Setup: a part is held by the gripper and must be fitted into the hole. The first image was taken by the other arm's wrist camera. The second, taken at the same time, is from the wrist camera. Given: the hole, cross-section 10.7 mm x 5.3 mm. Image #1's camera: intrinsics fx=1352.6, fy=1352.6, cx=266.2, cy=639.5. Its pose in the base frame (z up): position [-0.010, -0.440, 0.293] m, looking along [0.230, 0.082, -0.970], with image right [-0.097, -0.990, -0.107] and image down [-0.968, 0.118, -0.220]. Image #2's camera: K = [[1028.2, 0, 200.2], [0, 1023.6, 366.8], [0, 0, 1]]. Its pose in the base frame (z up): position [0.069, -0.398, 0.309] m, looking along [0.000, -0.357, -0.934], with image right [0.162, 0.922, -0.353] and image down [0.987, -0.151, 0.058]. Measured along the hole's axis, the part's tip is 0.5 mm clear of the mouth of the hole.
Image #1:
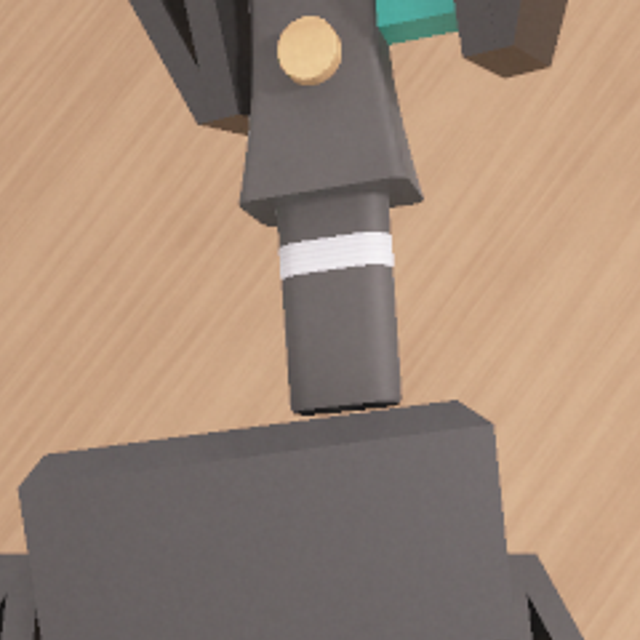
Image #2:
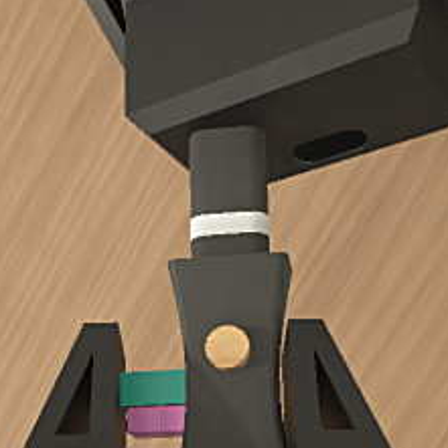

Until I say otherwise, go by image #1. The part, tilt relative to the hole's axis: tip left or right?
Left
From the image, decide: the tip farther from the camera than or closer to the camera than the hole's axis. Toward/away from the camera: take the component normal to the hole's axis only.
Closer
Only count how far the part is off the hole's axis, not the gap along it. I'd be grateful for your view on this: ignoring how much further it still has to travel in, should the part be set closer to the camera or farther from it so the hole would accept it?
farther
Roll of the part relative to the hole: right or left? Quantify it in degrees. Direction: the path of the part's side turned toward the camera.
21 deg left
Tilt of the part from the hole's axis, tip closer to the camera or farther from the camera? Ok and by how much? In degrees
7 deg closer
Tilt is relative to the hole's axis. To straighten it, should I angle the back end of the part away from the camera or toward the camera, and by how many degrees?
Toward the camera, 7 degrees
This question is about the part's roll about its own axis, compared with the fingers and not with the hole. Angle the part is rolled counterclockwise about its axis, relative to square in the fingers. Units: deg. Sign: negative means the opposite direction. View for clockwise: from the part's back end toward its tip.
9
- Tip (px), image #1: (346, 408)
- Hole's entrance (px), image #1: (230, 429)
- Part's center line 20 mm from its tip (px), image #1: (331, 189)
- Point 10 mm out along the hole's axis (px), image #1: (217, 327)
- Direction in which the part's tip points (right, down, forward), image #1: [0.07, 1.00, 0.04]
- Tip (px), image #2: (227, 135)
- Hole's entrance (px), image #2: (330, 147)
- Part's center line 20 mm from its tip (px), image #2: (230, 276)
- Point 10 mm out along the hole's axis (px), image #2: (334, 210)
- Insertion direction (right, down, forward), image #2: [-0.02, -0.94, 0.35]
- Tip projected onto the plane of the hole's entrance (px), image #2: (227, 132)
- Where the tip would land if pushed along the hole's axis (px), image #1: (346, 414)
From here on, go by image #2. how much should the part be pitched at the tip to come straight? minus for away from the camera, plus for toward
-8°
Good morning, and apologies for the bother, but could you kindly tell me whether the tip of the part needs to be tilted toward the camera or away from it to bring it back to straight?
Away
